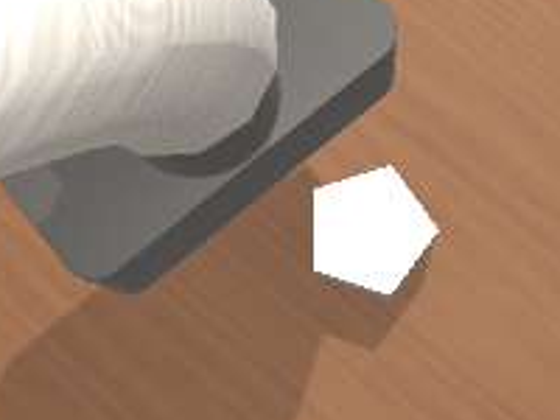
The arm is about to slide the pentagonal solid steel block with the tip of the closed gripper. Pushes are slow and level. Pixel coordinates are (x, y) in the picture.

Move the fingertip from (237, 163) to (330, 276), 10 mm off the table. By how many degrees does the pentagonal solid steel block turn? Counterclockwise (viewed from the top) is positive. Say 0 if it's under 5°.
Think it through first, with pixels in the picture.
In the picture, it goes mostly down.
The center of mass is at (369, 233).
The push's line passes left of the center of mass.
Pushing down, left of the center of mass, turns it counterclockwise.
Answer: 33
